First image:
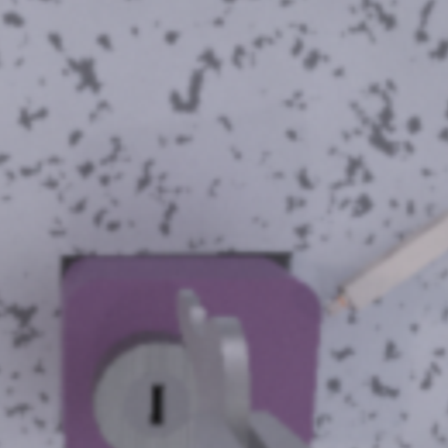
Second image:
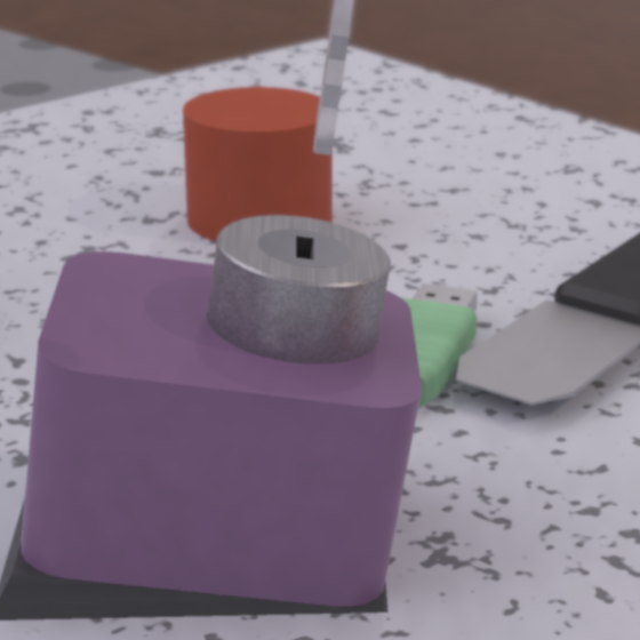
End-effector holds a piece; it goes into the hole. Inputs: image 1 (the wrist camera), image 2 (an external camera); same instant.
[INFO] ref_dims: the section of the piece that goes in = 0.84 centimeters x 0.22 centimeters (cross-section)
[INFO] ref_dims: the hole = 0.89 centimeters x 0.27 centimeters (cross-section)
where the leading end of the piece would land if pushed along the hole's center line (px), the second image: [296, 322]
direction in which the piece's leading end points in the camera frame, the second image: [-0.16, 0.96, 0.23]
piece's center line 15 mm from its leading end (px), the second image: [338, 38]

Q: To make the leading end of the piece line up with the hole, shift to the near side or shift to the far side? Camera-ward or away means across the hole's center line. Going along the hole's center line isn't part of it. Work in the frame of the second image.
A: far side

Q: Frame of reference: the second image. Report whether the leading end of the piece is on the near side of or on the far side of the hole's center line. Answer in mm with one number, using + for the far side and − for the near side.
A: -27.5
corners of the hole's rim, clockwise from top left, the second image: [296, 236], [313, 238], [313, 260], [295, 258]
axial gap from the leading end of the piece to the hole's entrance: 24.9 mm
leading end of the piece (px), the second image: [322, 152]
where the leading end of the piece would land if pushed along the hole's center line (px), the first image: [167, 275]
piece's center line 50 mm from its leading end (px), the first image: [228, 424]
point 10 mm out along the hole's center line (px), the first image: [162, 418]
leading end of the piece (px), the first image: [184, 297]
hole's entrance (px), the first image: [157, 405]

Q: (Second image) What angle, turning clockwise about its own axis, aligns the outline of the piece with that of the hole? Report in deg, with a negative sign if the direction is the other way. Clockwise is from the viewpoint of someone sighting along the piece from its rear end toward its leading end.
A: 0

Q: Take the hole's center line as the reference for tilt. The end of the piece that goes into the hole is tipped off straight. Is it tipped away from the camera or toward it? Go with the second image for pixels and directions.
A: toward

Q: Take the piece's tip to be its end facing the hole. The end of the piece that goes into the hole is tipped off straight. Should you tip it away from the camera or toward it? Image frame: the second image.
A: away
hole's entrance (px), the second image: [304, 248]
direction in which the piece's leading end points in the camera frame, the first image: [0.00, -0.45, 0.89]

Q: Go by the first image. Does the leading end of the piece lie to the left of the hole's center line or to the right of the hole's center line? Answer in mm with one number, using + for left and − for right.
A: -1.2
